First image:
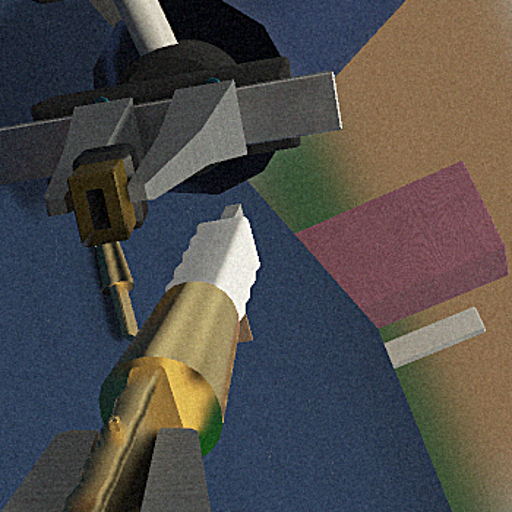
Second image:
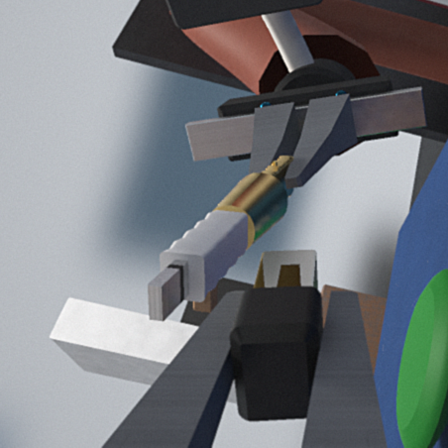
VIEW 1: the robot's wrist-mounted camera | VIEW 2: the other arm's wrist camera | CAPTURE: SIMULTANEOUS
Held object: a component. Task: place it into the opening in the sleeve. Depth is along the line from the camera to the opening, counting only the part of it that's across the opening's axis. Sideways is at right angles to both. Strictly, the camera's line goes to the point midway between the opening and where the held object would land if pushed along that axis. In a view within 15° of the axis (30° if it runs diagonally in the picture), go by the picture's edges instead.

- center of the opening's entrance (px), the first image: (98, 209)
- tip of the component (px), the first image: (238, 222)
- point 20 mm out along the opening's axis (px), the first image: (80, 237)
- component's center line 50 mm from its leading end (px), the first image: (180, 363)
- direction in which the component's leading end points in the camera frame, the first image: [0.14, -0.36, 0.92]
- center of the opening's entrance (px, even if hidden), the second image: (291, 283)
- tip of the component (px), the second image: (155, 303)
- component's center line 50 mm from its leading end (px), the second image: (247, 213)
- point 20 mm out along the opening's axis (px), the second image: (299, 231)
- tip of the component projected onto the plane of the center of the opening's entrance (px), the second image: (147, 319)
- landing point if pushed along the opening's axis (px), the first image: (238, 216)
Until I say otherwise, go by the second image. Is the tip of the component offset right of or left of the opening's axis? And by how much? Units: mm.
left, 22.5 mm
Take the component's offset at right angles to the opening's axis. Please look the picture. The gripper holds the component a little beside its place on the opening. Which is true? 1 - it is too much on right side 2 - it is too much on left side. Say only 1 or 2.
2
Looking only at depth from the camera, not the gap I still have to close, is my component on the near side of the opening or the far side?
It's on the far side.
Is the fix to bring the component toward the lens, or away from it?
Toward the lens, 15.5 mm.
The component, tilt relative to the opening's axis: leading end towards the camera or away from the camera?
towards
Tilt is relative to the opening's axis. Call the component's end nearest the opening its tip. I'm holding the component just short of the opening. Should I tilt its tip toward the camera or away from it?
Away from the camera.
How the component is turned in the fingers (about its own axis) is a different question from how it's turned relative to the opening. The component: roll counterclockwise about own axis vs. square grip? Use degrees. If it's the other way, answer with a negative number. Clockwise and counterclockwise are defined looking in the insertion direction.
12
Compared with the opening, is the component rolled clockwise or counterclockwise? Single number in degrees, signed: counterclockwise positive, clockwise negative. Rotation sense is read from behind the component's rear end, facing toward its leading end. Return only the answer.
3
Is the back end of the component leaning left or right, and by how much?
Right, 12°
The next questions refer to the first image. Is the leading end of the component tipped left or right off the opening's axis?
right
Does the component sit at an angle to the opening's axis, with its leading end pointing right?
yes
